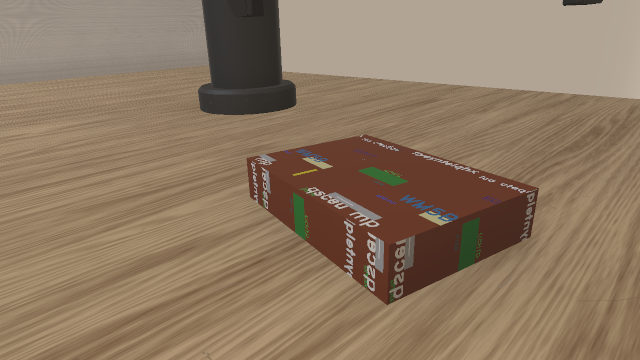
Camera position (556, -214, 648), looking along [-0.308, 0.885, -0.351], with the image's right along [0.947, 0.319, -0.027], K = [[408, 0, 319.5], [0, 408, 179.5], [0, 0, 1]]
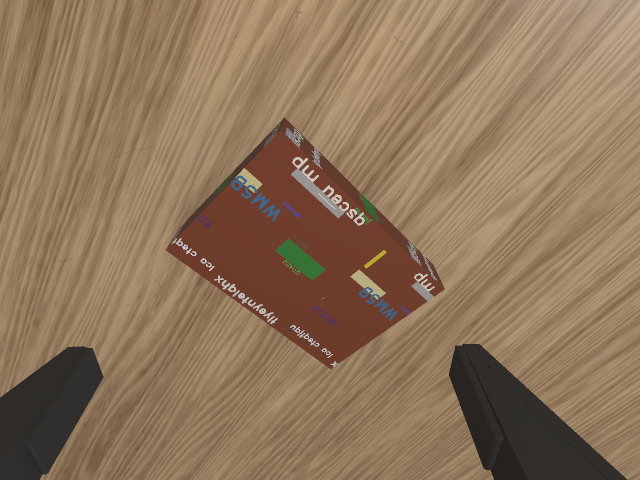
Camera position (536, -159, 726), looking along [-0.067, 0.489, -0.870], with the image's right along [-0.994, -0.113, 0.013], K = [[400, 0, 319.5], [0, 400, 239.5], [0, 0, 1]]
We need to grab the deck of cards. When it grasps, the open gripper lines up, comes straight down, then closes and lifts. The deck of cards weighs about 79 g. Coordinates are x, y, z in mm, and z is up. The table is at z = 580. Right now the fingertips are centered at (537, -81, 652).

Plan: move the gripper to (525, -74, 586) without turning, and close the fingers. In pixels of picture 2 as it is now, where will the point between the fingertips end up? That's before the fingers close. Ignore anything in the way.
(318, 253)

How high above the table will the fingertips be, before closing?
6 mm

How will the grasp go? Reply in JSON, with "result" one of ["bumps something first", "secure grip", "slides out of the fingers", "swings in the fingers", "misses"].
{"result": "bumps something first"}
